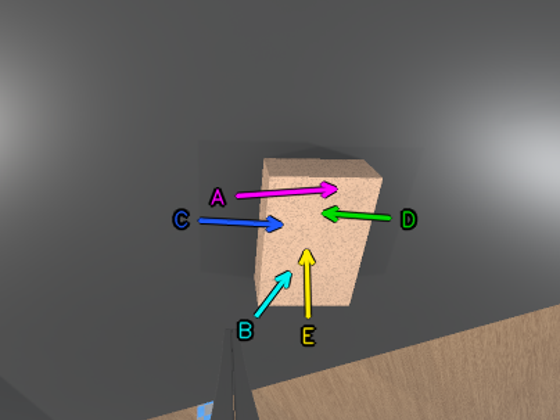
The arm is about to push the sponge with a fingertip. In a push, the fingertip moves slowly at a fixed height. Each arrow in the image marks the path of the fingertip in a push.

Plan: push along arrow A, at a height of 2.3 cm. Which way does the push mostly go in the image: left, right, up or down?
right

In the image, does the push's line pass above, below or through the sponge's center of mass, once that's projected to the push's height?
Above it

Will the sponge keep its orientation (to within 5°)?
No
